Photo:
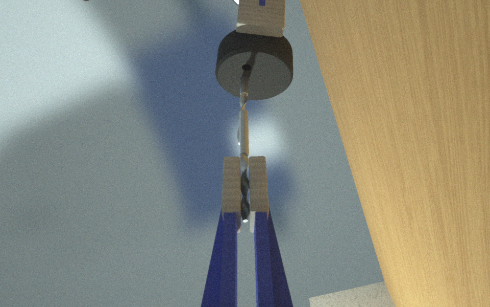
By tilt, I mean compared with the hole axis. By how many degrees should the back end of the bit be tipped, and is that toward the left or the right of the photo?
3.8°, toward the left.
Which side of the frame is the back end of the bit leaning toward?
Right
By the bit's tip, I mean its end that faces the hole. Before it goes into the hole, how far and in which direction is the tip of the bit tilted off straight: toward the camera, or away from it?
3.3° away from the camera
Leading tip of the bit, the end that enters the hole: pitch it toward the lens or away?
Toward the lens
